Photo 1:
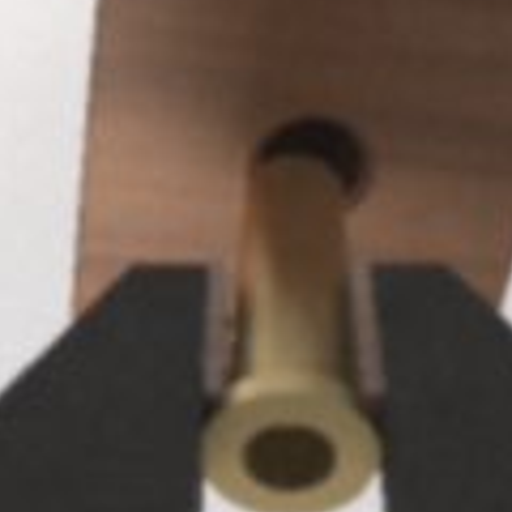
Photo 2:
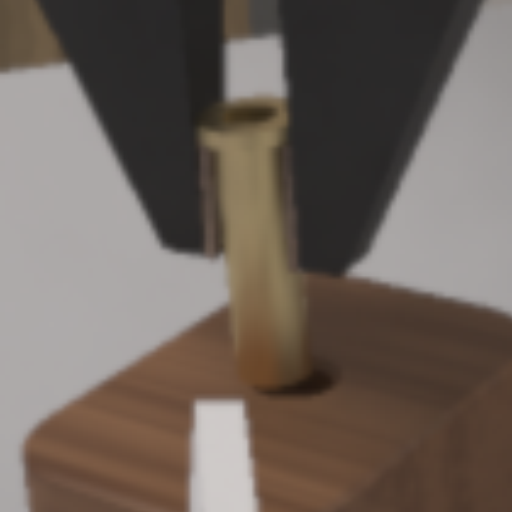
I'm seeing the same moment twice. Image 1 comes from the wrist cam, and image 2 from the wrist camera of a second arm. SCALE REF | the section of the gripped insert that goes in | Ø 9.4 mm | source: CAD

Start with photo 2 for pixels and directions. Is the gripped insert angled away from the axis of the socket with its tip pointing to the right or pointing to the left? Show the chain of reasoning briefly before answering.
Tip at x=274, y=370
30 mm back along its center line: x=252, y=143
If it were straight, that would be at x=262, y=142
The difference has a component of 10.5 px to the left
At about 8.52 px/mm, that's 10.5 / 8.52 = 1.2 mm
Its back end leans asin(1.2 / 30) = 2° that way, so its tip points to the right
Answer: Right
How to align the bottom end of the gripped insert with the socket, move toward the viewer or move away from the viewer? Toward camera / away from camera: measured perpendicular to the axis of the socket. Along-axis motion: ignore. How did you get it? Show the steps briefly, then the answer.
Photo 2: tip at x=274, y=370, socket at x=294, y=376
Photo 1: tip at x=293, y=199, socket at x=311, y=170
Let g be the gap along the axis, d the offset away from photo 2's camera, and s the offset to the right in photo 2
s ≈ -2.4 mm
In photo 2 it looks 0.9 mm out along the axis: 0.89 g + 0.45 d = 0.9
In photo 1 it looks 2.5 mm out along the axis: 0.5 g - 0.8 d - 0.33 s = 2.5
Solving: g = 1.6 mm, d = -1.1 mm
Answer: Away
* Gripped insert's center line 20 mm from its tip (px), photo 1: x=291, y=336
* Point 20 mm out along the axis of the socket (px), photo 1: x=321, y=298
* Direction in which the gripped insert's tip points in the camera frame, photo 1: [0.03, -0.58, 0.82]
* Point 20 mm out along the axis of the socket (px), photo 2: x=287, y=228
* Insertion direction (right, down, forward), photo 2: [0.08, 0.88, 0.47]
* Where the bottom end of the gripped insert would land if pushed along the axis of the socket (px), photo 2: x=275, y=381
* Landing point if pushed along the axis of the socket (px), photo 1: x=293, y=190
